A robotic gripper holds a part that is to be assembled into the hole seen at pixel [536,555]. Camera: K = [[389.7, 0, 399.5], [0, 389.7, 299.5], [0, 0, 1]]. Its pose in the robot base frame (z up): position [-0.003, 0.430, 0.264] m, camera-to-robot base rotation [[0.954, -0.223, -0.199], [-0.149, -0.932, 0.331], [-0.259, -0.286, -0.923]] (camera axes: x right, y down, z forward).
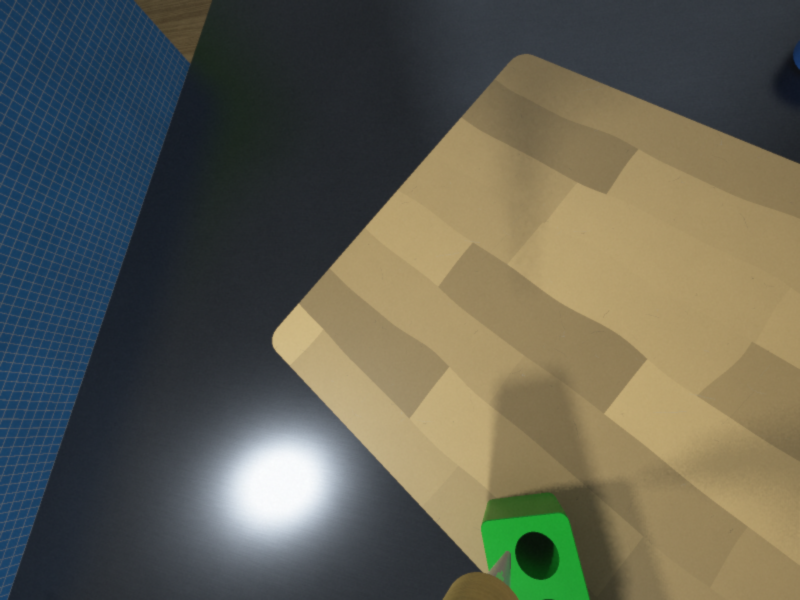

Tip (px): (507, 554)
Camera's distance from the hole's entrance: 21.9 cm
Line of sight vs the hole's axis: 15 degrees
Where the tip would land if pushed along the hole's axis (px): (508, 527)
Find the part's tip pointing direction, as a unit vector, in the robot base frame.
[0.11, 0.00, -0.99]
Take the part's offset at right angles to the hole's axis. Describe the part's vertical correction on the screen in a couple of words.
Move it down
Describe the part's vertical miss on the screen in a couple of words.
Too far up
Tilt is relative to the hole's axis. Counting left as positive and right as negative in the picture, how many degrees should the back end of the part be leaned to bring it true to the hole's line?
-6°
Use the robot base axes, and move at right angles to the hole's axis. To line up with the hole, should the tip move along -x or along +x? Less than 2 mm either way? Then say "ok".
+x
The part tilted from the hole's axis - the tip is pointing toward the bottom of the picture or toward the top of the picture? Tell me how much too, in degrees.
1 degree up
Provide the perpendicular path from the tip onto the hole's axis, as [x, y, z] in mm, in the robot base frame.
[9.9, -12.2, 0.0]
